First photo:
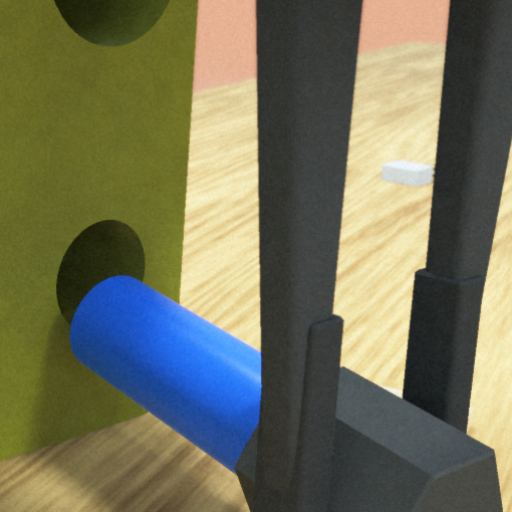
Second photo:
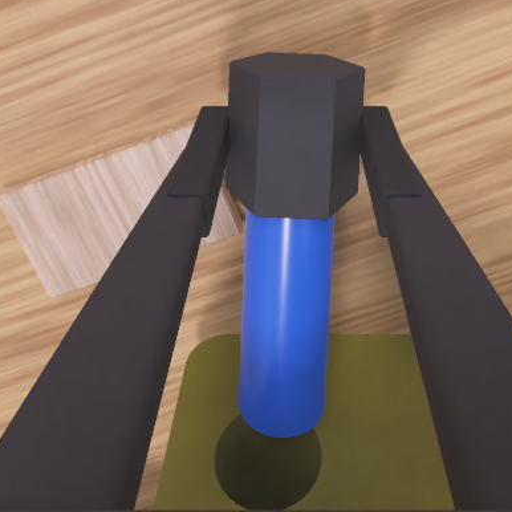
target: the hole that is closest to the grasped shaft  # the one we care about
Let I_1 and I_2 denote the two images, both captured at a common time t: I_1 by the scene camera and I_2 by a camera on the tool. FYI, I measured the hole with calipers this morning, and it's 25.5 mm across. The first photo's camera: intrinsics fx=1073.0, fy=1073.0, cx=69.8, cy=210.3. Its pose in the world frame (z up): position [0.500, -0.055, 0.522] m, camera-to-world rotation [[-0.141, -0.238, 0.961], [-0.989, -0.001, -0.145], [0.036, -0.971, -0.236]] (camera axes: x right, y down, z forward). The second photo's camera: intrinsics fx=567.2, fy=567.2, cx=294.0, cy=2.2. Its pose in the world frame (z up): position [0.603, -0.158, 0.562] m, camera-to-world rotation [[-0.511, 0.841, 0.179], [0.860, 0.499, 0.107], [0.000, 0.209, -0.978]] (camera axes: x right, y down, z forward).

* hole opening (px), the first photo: (102,276)
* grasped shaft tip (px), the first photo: (110,322)
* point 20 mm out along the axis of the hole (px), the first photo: (165,301)
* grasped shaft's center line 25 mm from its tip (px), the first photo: (188,372)
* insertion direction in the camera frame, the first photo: [-0.63, -0.21, 0.75]
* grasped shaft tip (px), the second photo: (281,400)
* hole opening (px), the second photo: (268,454)
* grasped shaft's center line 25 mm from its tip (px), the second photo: (286,305)
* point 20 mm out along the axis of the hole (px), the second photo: (267,383)
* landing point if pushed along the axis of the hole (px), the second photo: (281,423)
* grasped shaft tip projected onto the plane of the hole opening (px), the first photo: (90,313)

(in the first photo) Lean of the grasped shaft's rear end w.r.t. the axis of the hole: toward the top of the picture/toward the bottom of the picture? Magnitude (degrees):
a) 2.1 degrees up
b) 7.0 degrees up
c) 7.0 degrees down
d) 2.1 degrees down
c

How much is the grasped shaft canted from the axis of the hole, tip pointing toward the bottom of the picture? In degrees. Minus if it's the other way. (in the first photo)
-7.0

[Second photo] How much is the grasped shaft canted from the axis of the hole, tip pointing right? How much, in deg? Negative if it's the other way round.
-2.9
